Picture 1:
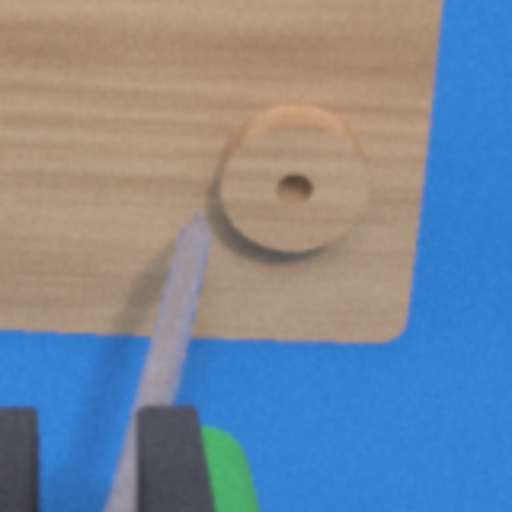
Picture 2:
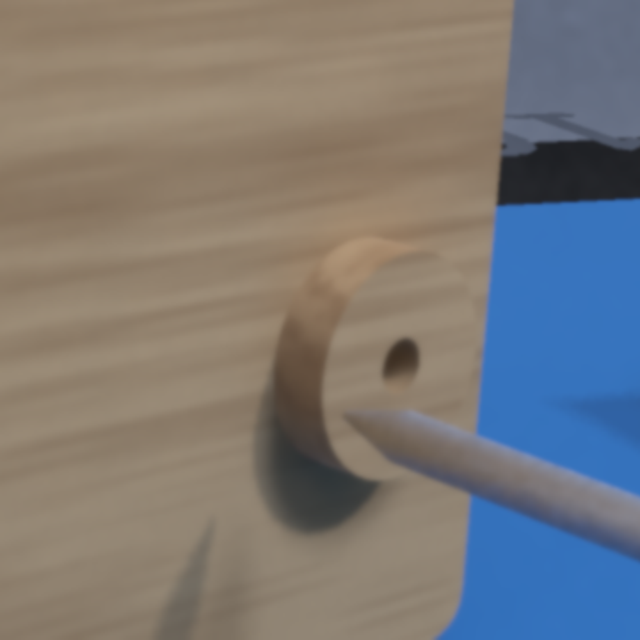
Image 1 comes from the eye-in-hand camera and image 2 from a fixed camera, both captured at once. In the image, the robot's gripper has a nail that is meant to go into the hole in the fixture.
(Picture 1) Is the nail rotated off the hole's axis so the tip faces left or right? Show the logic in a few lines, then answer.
Tip at (201, 211)
30 mm back along its center line: (161, 375)
If it were straight, that would be at (193, 377)
The difference has a component of 32.2 px left
At about 10.37 px/mm, that's 32.2 / 10.37 = 3.1 mm
Its tail end leans asin(3.1 / 30) = 6° that way, so its tip points right
Final answer: Right

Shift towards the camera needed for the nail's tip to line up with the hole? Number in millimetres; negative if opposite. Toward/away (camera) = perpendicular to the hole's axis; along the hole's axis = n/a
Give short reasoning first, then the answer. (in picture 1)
Picture 1: tip at (201, 211), hole at (294, 189)
Picture 2: tip at (345, 415), hole at (401, 365)
Let g be the gap along the axis, d the offset away from picture 1's camera, and s the offset to the right in picture 1
s ≈ -10.7 mm
In picture 1 it looks 1.9 mm out along the axis: 0.52 g + 0.85 d + 0.05 s = 1.9
In picture 2 it looks -2.7 mm out along the axis: 0.8 g + 0.23 d + 0.56 s = -2.7
Solving: g = 4.0 mm, d = 0.4 mm
Final answer: 0.4

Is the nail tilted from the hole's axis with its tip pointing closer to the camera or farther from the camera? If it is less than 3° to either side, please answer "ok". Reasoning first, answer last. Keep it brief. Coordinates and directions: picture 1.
Tip at (201, 211)
30 mm back along its center line: (161, 375)
If it were straight, that would be at (193, 377)
The difference has a component of 1.6 px closer to the camera
At about 8.06 px/mm, that's 1.6 / 8.06 = 0.2 mm
Its tail end leans asin(0.2 / 30) = 0° that way
Final answer: ok
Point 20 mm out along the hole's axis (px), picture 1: (300, 289)
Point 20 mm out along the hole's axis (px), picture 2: (627, 436)
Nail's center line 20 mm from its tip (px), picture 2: (559, 498)
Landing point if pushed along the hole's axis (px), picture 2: (301, 400)
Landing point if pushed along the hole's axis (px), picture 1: (202, 193)
